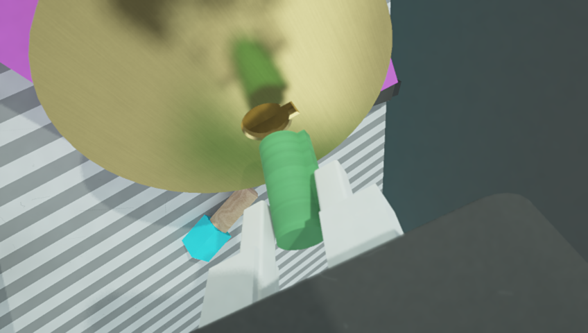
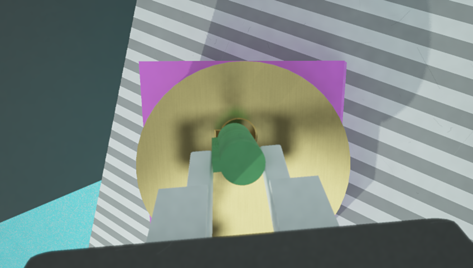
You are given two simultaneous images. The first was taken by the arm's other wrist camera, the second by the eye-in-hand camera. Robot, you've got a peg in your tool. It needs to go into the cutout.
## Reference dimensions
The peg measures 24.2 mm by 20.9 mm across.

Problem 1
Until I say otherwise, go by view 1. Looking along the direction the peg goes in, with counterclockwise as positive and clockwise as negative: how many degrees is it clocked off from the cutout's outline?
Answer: 4°
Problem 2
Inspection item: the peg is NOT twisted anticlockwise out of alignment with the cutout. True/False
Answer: False
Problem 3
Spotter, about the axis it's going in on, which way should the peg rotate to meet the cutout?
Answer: Clockwise
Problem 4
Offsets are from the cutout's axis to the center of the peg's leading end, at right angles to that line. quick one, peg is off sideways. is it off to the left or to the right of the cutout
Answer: to the right
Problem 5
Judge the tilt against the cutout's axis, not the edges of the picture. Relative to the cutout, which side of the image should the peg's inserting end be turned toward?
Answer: Left
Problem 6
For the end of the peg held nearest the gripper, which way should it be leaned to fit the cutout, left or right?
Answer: right
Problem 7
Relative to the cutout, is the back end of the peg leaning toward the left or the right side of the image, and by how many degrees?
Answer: Toward the left side, 3 degrees
